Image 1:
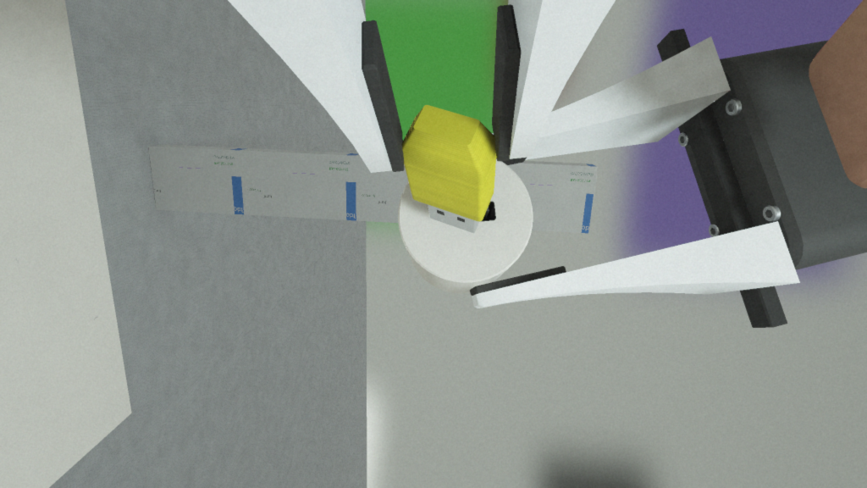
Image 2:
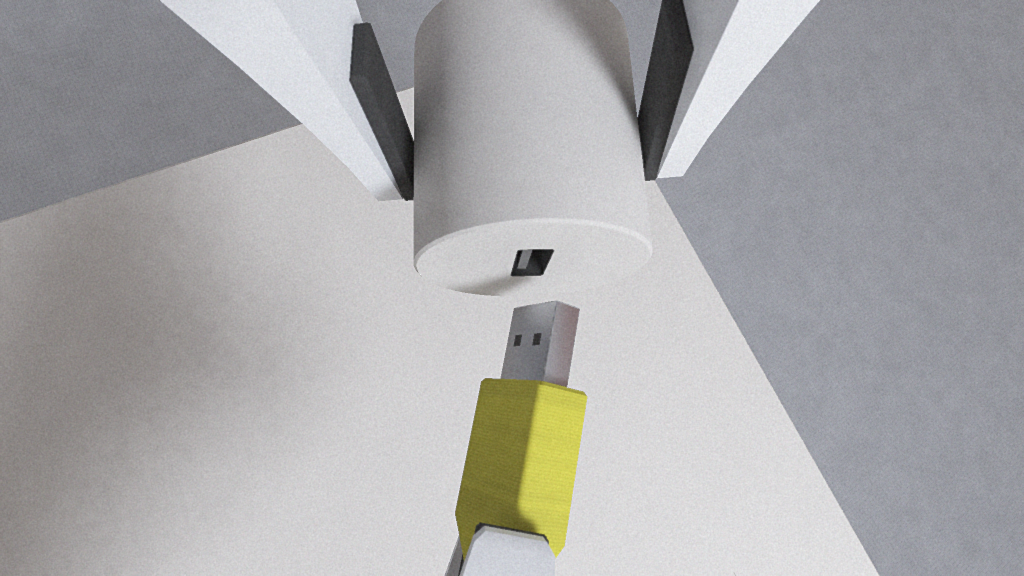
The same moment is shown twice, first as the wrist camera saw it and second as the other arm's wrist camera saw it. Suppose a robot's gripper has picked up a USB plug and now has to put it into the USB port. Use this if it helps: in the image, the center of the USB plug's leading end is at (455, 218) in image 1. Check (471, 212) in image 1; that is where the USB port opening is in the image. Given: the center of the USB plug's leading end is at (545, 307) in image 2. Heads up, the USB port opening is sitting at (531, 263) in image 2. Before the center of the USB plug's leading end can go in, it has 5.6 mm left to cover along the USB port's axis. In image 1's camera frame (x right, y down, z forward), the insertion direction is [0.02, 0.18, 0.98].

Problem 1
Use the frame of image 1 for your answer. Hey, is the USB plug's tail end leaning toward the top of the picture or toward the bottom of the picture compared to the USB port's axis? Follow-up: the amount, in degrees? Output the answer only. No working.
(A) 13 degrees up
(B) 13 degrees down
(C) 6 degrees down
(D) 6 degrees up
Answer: A
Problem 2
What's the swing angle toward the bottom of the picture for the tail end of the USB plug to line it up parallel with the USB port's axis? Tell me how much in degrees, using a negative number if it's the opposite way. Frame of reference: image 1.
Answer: 13
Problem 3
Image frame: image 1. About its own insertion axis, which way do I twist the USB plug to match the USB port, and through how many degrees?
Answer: Counterclockwise, through 27 degrees.
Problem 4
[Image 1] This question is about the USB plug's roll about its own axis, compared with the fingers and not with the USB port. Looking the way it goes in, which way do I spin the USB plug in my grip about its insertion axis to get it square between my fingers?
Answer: Counterclockwise
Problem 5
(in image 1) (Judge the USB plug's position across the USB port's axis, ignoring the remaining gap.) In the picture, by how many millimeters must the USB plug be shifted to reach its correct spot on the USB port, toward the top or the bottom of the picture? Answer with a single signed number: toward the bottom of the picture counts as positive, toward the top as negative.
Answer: -3 mm
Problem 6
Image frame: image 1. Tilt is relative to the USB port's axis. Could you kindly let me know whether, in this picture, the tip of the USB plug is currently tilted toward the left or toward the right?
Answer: The tip is tilted toward the right.
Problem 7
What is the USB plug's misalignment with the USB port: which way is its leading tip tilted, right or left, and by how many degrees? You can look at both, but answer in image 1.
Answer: Right, 4 degrees
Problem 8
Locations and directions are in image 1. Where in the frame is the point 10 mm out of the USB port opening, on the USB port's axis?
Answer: (473, 202)
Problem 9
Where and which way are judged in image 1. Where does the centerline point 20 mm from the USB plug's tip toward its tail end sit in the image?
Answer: (451, 177)
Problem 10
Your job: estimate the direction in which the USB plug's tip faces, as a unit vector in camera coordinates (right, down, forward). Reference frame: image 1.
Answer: [0.08, 0.39, 0.92]
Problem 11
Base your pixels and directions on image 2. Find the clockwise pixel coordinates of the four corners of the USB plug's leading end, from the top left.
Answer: (513, 306), (556, 299), (581, 307), (535, 314)
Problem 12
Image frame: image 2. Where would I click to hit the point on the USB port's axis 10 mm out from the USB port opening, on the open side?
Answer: (534, 329)
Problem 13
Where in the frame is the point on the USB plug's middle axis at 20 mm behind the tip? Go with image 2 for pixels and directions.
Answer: (522, 439)
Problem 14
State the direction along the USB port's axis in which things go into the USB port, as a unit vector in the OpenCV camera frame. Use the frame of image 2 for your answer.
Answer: [-0.04, -0.96, 0.27]
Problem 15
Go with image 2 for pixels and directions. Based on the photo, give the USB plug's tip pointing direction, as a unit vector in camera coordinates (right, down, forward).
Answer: [0.18, -0.95, 0.24]
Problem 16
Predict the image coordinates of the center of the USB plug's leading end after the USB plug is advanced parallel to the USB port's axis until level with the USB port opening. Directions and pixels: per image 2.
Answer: (543, 272)
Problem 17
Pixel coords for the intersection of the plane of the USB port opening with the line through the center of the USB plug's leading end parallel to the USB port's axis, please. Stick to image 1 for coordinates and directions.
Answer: (454, 223)
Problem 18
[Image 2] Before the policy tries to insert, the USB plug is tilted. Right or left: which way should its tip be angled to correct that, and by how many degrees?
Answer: Left, 13 degrees
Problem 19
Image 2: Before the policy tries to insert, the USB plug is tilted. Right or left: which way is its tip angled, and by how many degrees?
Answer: Right, 13 degrees
